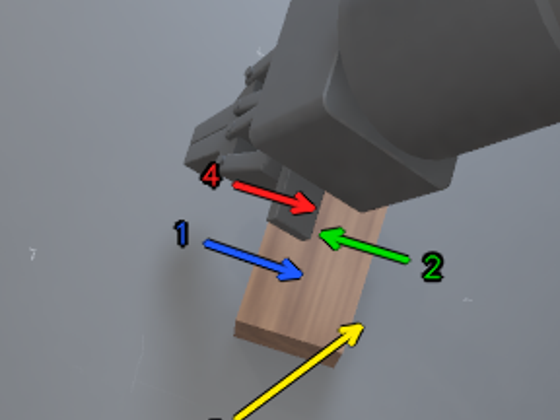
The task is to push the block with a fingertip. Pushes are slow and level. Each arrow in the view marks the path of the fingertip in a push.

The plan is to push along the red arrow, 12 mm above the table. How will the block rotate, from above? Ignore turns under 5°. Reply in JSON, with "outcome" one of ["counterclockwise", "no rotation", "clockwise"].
{"outcome": "clockwise"}
